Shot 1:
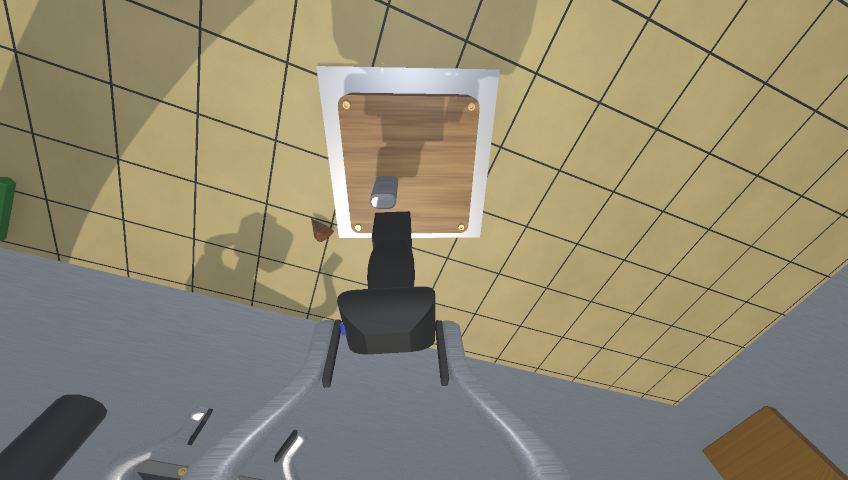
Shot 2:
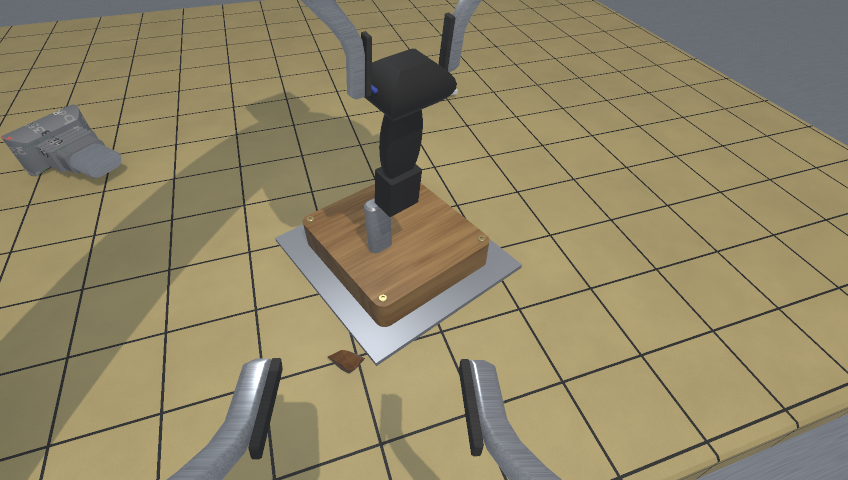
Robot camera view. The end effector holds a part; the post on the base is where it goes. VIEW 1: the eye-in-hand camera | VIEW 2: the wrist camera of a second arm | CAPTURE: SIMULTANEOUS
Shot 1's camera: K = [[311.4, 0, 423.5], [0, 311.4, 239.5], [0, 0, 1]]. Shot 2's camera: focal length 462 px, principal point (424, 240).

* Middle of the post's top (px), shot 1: (382, 202)
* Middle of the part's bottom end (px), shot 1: (393, 222)
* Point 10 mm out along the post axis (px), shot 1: (381, 209)
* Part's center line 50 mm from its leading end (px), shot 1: (391, 279)
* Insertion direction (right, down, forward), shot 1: [-0.04, -0.49, 0.87]
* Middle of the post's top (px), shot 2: (376, 201)
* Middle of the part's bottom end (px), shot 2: (396, 202)
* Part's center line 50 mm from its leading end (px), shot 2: (401, 128)
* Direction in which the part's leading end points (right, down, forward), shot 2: [-0.10, 0.64, 0.76]
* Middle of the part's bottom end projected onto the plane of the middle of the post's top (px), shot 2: (396, 207)
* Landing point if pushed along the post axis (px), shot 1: (393, 219)
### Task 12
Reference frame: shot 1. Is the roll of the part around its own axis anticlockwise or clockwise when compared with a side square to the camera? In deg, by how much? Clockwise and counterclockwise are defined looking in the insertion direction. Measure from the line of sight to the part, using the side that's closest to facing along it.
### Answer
Anticlockwise, 6°
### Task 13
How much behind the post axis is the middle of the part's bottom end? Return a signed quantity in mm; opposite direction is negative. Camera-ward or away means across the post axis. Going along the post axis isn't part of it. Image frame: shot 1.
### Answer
9.8
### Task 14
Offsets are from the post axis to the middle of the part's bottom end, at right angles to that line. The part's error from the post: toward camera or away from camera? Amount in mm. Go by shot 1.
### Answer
Away from camera, 9.8 mm.
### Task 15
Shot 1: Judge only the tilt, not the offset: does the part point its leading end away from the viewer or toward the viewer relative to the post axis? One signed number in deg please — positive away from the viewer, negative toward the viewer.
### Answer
-6
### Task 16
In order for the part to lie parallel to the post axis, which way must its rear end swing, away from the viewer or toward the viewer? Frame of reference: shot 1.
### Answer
Toward
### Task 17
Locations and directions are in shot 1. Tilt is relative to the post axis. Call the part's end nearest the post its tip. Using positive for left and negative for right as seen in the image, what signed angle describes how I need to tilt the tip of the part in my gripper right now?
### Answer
-2°
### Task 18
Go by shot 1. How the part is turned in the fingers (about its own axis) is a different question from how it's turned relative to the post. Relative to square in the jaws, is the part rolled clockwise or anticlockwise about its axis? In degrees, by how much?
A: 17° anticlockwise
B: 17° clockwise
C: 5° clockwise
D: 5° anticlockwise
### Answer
D
